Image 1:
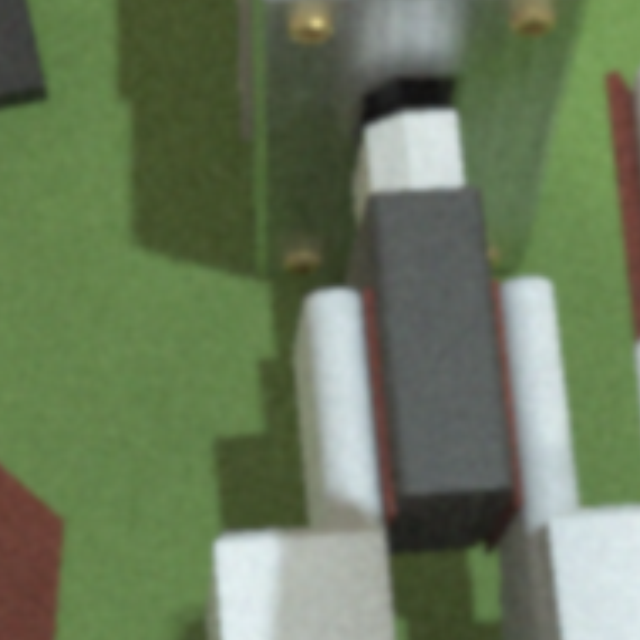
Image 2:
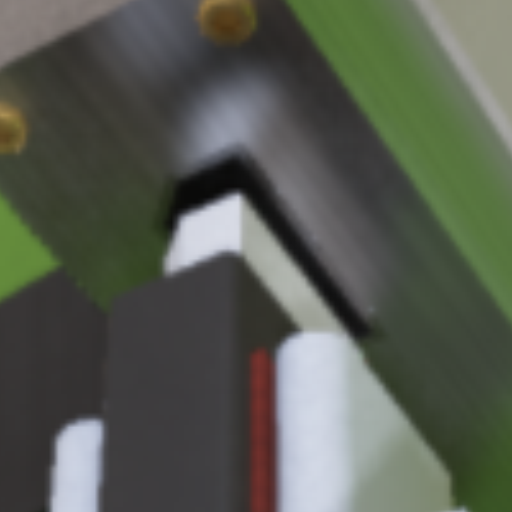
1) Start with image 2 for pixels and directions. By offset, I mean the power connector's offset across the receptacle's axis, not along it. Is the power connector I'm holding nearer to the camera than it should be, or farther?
It's farther than it should be.

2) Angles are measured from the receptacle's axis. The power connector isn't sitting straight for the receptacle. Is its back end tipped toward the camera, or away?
Away

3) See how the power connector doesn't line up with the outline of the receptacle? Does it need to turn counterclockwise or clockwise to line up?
counterclockwise

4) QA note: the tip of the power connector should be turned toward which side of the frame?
Right
